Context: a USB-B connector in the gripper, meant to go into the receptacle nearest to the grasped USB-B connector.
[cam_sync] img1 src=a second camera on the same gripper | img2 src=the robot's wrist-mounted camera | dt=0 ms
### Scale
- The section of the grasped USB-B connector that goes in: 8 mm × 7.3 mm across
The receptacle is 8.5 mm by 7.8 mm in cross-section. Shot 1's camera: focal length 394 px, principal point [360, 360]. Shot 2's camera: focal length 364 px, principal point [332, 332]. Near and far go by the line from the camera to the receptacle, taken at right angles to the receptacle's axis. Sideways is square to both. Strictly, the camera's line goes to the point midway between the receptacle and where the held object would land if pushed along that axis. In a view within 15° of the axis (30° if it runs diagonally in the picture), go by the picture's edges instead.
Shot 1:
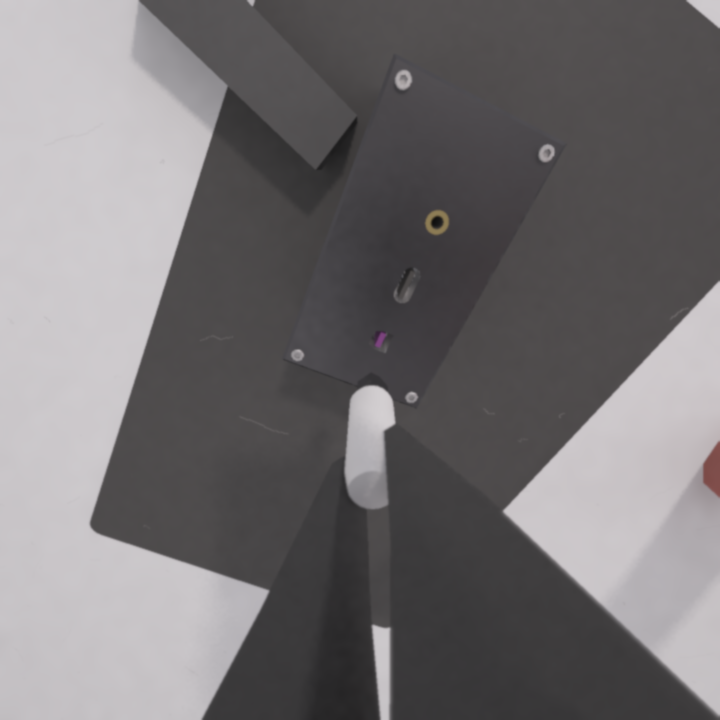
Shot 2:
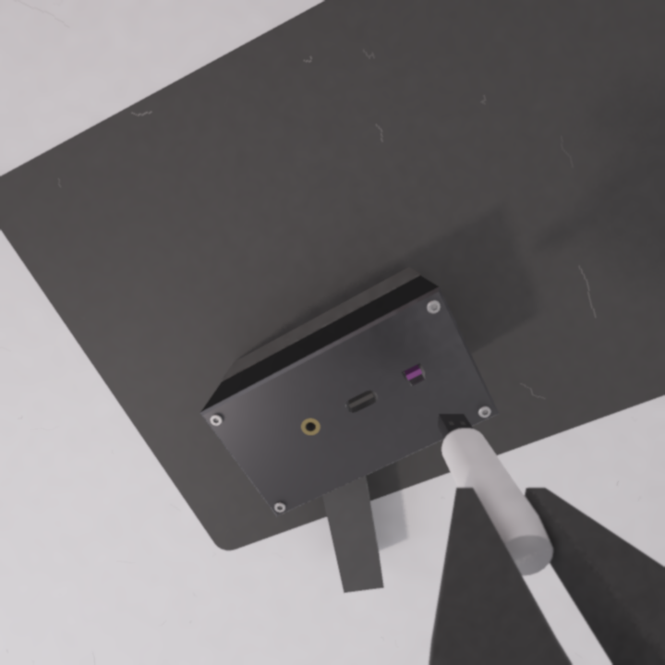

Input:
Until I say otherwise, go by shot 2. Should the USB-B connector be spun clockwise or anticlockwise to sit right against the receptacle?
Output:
anticlockwise
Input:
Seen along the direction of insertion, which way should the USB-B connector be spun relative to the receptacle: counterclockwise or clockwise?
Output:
It should be spun counterclockwise.
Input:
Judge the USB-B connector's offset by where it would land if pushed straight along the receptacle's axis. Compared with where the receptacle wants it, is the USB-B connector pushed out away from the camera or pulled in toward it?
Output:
Pushed out
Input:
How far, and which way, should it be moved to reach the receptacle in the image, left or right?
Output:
3 mm left
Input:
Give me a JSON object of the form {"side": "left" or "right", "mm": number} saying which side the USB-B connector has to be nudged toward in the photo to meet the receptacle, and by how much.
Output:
{"side": "left", "mm": 3}
